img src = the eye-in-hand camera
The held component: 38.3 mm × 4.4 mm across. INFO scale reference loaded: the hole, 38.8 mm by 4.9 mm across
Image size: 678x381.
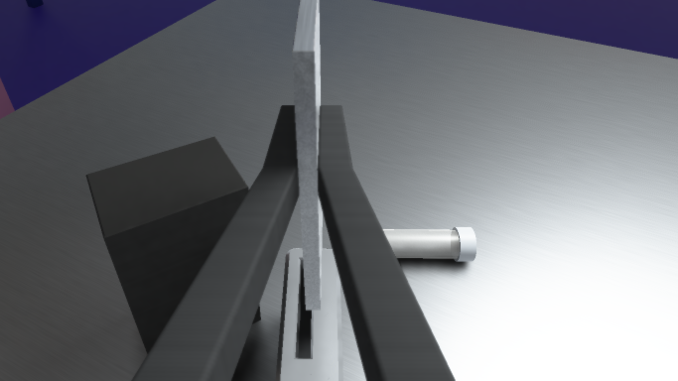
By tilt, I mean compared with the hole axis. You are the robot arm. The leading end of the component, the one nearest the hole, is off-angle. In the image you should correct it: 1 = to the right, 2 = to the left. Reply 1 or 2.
2
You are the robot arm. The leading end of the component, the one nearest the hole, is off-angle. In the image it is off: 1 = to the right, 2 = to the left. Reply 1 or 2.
1
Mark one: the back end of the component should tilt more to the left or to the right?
right
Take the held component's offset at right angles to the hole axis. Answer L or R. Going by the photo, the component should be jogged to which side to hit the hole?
L
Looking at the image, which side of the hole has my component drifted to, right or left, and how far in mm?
Right, 3.2 mm
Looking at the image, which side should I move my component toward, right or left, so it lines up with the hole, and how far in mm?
Left, 3.2 mm
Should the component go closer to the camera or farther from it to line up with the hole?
Closer
